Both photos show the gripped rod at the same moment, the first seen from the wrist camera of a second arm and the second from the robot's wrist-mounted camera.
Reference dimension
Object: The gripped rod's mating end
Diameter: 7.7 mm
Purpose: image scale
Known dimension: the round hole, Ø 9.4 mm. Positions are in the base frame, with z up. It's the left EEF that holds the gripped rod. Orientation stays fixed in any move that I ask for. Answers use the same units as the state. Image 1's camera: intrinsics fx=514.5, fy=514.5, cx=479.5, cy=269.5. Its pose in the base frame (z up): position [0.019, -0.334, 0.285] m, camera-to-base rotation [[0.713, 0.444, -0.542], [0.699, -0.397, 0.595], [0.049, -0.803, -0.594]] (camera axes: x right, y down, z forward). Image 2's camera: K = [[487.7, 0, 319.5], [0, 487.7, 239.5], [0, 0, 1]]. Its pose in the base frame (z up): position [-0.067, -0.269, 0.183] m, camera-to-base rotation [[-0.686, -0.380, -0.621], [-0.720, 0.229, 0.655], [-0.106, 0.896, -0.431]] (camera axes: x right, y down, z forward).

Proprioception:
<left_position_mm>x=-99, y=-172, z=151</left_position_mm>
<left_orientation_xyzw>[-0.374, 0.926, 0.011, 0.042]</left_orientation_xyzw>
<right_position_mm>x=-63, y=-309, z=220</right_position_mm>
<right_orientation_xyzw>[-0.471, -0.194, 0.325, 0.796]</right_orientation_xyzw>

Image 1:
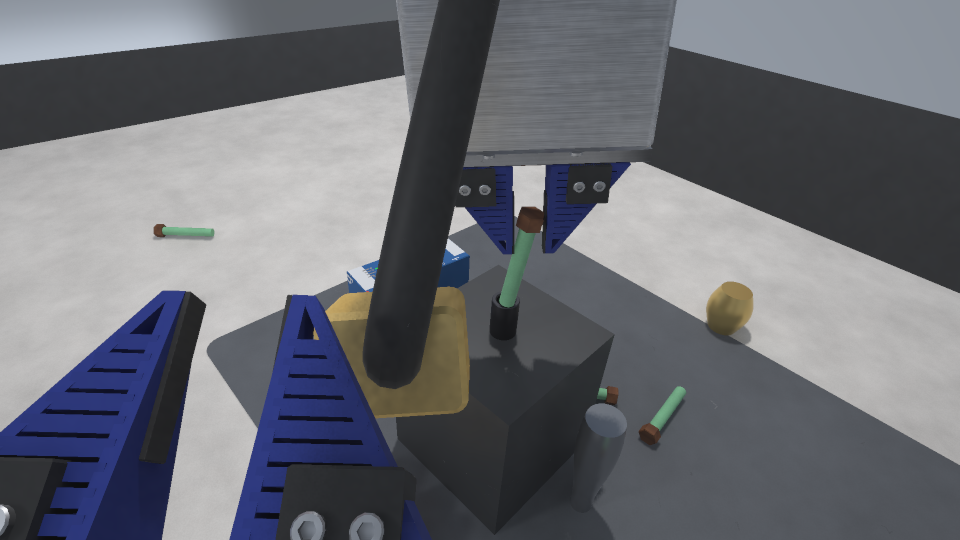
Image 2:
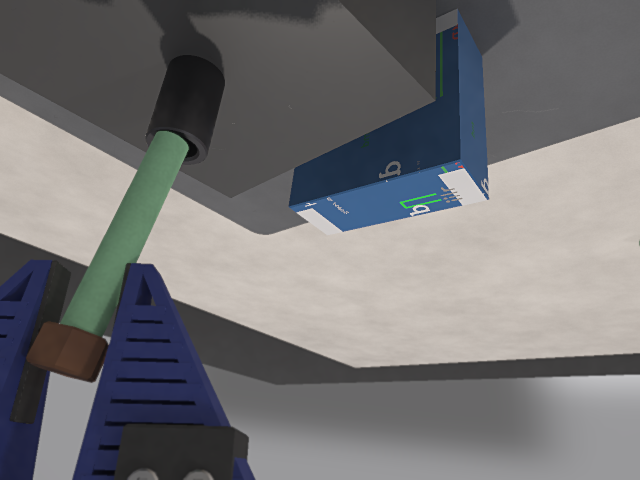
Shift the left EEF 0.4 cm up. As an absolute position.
x=-99, y=-172, z=155
